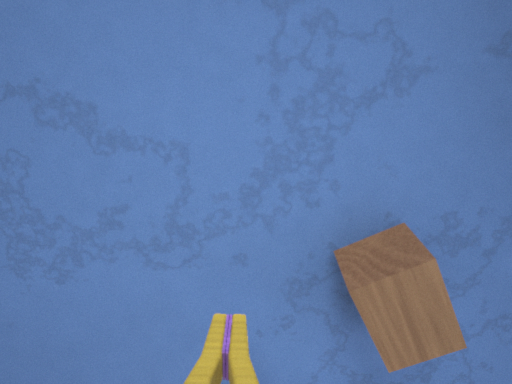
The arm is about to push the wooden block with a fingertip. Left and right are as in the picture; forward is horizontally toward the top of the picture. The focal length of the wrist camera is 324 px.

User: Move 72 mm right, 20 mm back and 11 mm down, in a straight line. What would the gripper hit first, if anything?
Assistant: The wooden block
